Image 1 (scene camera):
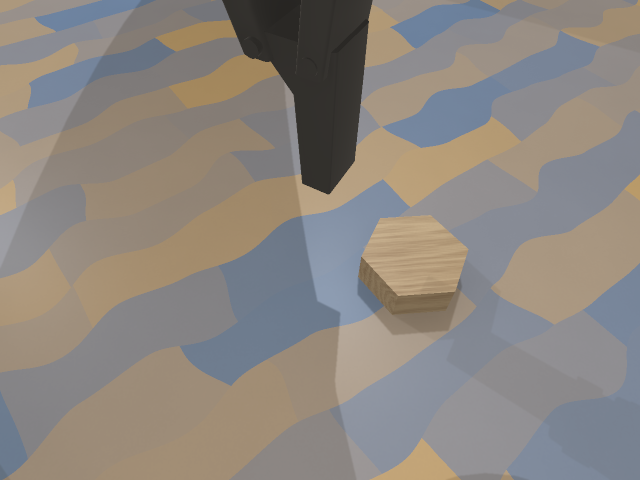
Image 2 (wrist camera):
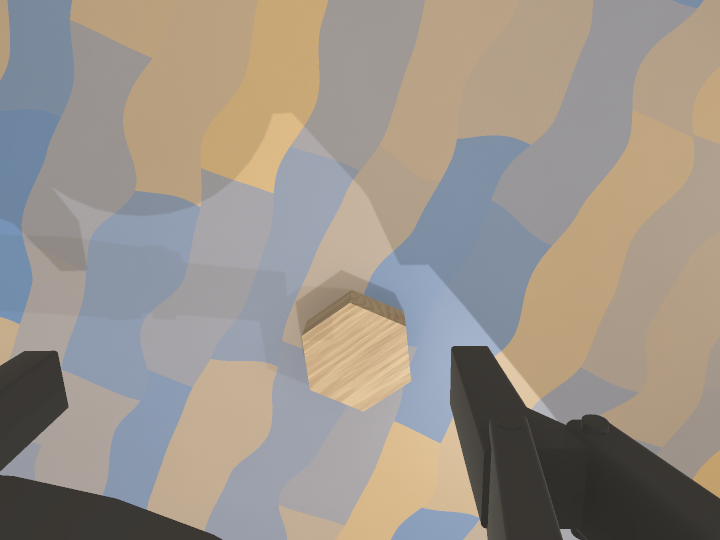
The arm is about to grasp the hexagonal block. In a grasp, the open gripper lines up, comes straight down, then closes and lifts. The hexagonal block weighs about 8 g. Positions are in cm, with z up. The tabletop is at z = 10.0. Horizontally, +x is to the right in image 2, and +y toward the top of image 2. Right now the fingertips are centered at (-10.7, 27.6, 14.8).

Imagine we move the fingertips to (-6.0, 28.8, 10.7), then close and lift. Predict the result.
A finger catches its edge, and pushes it aside.

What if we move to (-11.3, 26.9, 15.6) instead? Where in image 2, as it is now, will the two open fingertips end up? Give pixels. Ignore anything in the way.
(25, 421) and (428, 418)

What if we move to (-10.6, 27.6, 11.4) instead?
(125, 331) and (440, 327)

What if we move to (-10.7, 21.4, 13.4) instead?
(116, 534) and (435, 535)

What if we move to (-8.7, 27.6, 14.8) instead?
(140, 381) and (531, 377)
